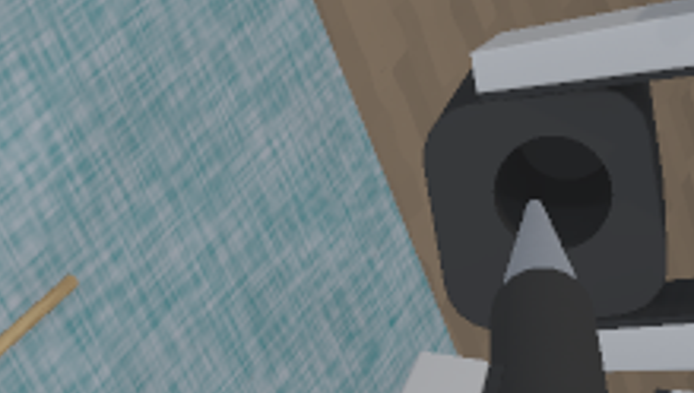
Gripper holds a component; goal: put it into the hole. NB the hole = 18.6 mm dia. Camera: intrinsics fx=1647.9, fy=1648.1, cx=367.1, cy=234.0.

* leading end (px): [534, 206]
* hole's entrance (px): [552, 193]
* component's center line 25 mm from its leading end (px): [537, 252]
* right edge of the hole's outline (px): [612, 195]
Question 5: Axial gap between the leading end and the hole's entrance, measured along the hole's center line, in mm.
Hard to tell from nearly end-on: about 0 to 20 mm. A side view would help.
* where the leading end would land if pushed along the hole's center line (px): [541, 182]
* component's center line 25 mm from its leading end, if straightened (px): [522, 250]
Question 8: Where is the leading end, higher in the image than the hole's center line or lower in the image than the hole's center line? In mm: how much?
2 mm higher
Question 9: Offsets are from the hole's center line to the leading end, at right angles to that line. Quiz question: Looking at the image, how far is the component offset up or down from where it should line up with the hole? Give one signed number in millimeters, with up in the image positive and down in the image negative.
+2 mm
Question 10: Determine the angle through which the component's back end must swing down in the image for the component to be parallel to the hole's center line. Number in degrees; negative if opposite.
-1
